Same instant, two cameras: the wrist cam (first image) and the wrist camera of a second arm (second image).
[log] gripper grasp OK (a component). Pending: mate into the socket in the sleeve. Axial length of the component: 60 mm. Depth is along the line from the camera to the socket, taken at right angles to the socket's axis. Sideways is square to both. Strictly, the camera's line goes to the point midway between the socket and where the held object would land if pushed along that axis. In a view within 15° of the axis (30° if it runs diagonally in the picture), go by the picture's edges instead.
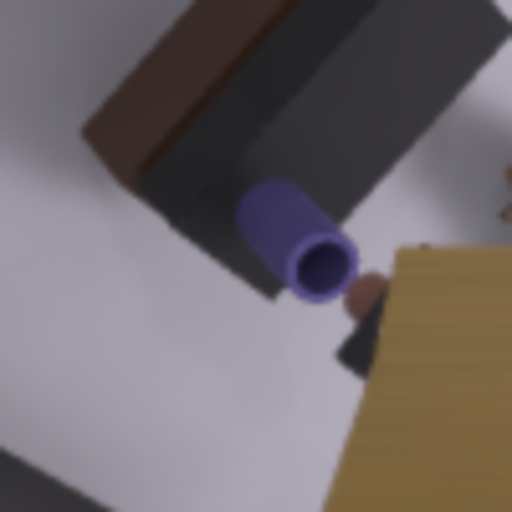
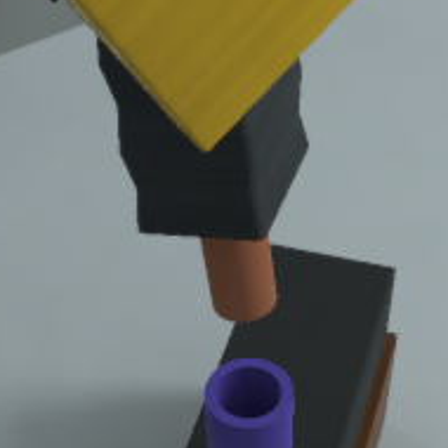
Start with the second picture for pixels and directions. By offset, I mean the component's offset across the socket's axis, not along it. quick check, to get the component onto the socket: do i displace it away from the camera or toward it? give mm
toward the camera, 2 mm
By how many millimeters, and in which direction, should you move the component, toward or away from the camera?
2 mm toward the camera
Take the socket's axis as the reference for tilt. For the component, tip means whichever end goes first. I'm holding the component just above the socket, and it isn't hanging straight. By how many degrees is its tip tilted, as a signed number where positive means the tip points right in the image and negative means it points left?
6°
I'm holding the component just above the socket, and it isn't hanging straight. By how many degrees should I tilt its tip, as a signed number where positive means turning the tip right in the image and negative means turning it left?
-6°
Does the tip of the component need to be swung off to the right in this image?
No.
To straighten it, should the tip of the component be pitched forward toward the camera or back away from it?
The tip should be pitched back away from the camera.
